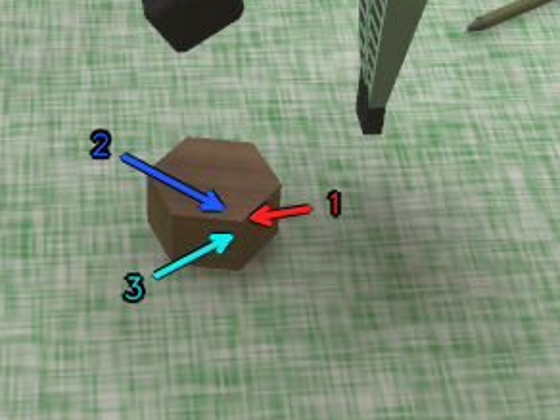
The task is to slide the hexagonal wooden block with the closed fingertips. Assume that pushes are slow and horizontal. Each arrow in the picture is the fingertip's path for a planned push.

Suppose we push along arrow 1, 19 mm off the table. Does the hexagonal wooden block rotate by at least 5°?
Yes
